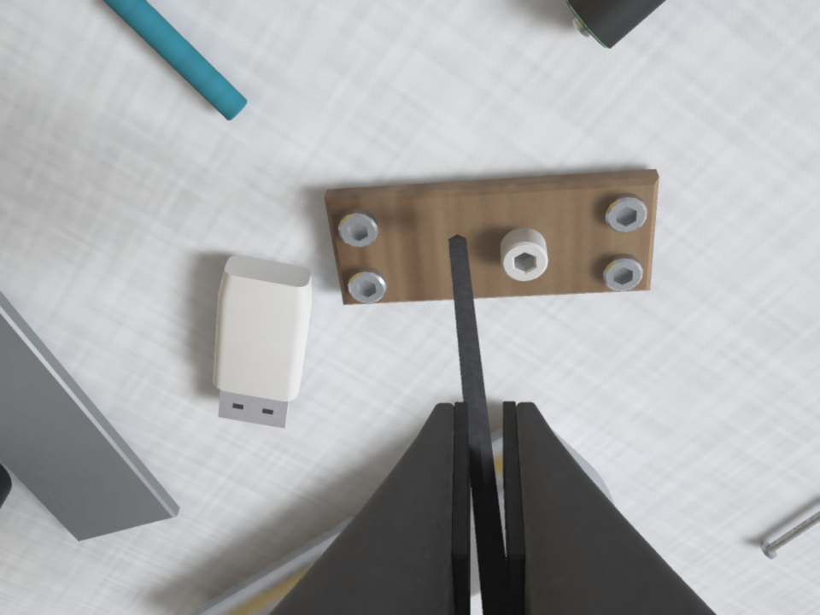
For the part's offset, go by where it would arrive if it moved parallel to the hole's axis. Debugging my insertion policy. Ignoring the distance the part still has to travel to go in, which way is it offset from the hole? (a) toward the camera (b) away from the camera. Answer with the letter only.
a

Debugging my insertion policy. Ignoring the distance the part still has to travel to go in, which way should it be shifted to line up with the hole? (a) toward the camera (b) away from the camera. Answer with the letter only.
b

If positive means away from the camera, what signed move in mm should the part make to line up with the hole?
+5.8 mm

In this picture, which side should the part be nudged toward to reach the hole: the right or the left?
It should be nudged toward the right.

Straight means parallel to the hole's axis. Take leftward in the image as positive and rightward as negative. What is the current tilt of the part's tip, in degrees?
3.9°

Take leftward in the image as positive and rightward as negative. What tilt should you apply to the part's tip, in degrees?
-3.9°

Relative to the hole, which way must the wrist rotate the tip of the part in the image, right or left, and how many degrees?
Right, 3.9 degrees
